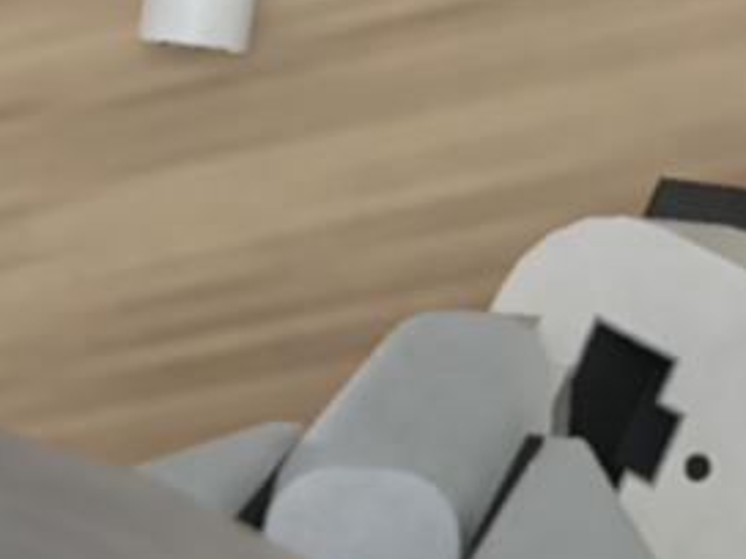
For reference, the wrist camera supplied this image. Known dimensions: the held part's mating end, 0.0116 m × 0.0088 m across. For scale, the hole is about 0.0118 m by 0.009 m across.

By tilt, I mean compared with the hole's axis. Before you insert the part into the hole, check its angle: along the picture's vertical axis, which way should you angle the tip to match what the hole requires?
Down
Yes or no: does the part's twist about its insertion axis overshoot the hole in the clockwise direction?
No
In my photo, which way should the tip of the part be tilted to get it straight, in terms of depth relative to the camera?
Toward the camera
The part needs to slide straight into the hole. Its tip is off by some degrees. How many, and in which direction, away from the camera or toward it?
17.8 degrees, away from the camera.
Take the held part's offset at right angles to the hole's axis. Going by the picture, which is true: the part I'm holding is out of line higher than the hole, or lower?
higher
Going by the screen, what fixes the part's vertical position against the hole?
Bring it lower
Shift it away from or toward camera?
Toward
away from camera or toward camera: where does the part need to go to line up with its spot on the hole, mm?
toward camera, 3.2 mm
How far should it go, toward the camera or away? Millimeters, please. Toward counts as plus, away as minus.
+3.2 mm
